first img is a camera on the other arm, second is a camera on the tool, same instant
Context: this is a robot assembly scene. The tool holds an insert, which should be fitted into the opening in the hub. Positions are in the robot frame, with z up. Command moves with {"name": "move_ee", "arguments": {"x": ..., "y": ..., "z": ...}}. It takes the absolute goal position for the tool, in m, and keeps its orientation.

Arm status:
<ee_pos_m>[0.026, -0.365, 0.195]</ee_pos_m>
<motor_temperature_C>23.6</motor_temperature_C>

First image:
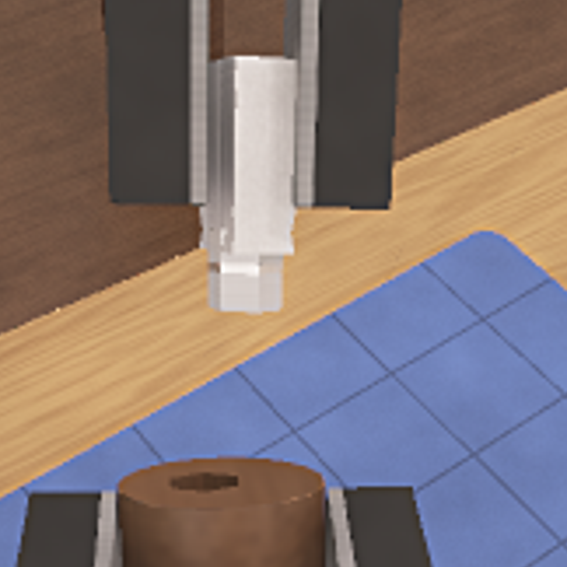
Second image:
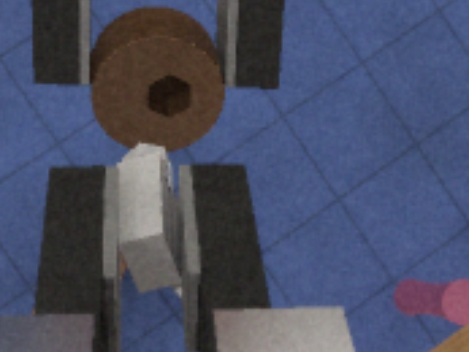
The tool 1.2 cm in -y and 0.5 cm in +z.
{"name": "move_ee", "arguments": {"x": 0.026, "y": -0.377, "z": 0.200}}
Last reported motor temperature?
23.6 C
